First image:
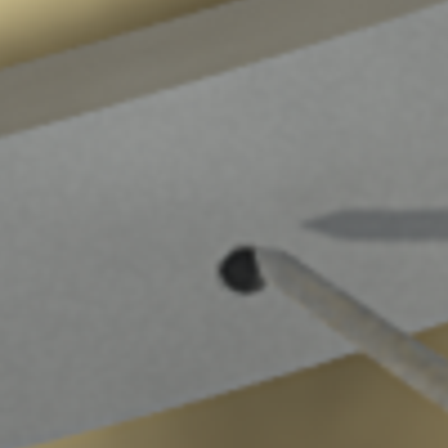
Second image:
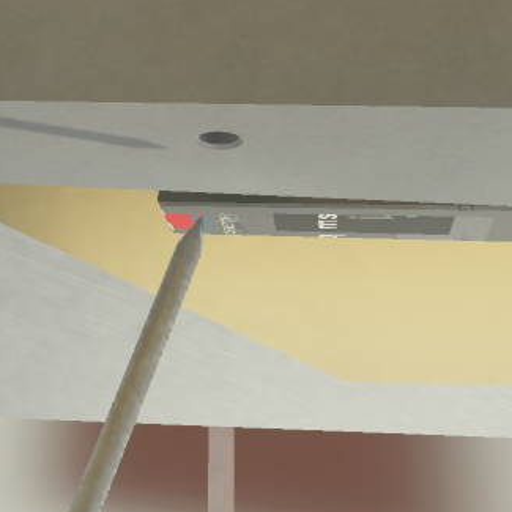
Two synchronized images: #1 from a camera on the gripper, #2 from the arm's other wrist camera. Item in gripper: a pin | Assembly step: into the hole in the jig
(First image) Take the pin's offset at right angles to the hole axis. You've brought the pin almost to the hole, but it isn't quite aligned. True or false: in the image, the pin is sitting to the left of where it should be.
False
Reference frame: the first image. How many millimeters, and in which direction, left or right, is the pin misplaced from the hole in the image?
1.0 mm, right
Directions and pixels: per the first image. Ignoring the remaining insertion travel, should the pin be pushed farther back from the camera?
Yes.
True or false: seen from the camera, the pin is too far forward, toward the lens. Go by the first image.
True
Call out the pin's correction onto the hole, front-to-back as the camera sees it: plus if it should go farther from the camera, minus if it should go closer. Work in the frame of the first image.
+4.0 mm
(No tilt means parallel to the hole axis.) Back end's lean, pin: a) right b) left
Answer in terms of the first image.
a
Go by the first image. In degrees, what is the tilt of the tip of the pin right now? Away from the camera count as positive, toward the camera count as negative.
-3°
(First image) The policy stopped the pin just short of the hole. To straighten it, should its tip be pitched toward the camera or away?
Its tip should be pitched away from the camera.
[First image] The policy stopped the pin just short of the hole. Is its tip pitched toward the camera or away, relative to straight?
Its tip is pitched toward the camera.
